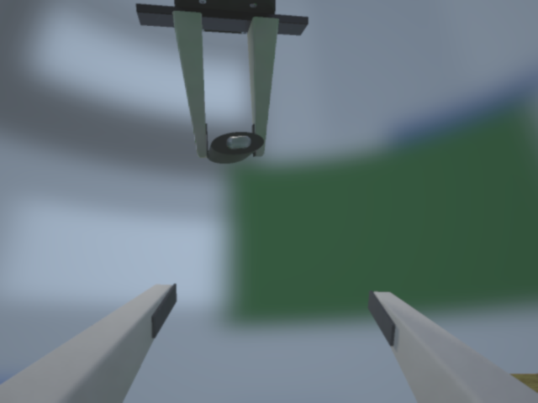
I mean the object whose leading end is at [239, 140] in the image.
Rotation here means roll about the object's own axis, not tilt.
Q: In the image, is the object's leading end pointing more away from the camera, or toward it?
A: Toward

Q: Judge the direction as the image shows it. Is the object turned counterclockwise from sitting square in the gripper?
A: Yes
